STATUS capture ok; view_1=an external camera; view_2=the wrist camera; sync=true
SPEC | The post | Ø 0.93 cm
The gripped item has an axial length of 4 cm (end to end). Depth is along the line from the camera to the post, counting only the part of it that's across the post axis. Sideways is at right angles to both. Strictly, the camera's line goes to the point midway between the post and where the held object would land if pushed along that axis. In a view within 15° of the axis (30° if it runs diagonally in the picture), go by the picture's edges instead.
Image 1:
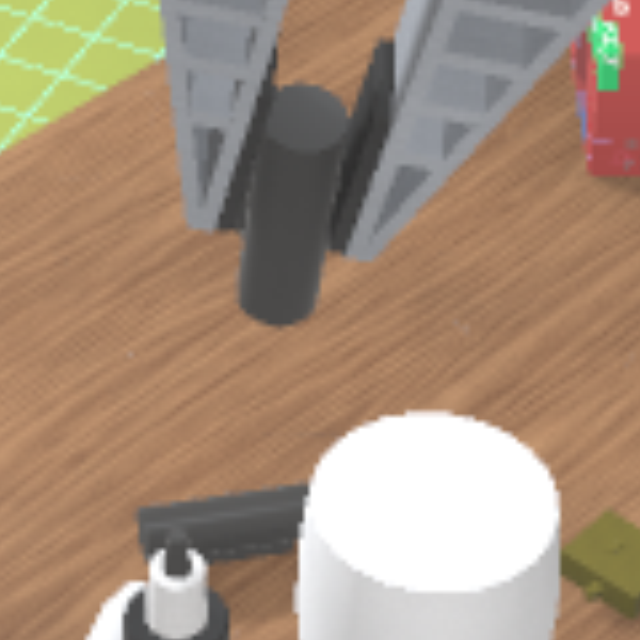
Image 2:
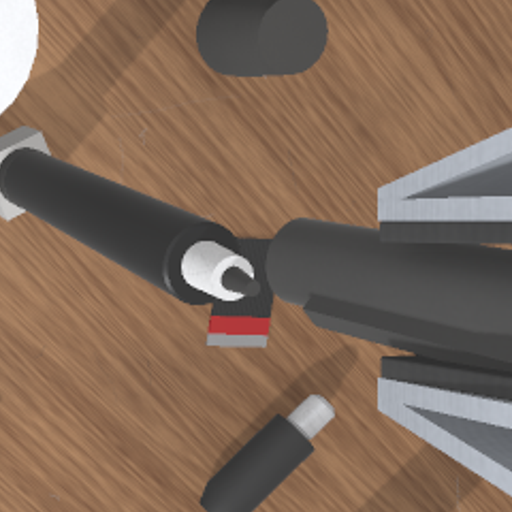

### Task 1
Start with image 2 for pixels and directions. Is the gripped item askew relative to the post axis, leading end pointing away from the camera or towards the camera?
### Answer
Towards

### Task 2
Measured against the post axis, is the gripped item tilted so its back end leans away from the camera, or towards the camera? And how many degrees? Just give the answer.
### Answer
9° away
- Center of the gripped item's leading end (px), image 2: (298, 260)
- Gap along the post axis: 0.0350 m
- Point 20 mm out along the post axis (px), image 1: (177, 438)
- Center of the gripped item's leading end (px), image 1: (276, 294)
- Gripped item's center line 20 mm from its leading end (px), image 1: (290, 208)
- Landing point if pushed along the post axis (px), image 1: (271, 466)
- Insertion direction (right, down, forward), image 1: [0.00, 0.76, 0.65]
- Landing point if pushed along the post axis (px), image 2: (181, 212)

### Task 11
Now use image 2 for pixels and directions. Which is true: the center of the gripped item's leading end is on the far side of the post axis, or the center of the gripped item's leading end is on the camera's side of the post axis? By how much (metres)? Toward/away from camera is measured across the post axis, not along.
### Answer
0.0189 m to the camera's side

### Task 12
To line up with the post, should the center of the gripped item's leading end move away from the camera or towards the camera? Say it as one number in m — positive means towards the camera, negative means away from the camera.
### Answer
-0.0189

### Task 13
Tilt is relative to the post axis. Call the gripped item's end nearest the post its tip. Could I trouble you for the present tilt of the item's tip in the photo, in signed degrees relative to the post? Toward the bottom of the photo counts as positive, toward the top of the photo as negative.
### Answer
+8°

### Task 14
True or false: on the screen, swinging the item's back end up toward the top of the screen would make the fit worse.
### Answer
True
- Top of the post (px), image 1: (177, 534)
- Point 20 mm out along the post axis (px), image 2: (319, 321)

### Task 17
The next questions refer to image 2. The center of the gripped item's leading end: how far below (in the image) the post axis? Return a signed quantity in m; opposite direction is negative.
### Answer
-0.0067

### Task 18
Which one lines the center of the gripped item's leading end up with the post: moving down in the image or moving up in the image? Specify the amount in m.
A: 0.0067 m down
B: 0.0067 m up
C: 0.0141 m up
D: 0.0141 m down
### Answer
A
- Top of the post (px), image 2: (253, 288)

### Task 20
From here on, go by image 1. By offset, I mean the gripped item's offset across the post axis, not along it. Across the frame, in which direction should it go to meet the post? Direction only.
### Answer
left

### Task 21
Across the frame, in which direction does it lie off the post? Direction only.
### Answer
right

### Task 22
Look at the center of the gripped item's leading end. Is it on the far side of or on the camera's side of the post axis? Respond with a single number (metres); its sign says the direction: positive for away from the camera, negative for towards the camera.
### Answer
0.0145
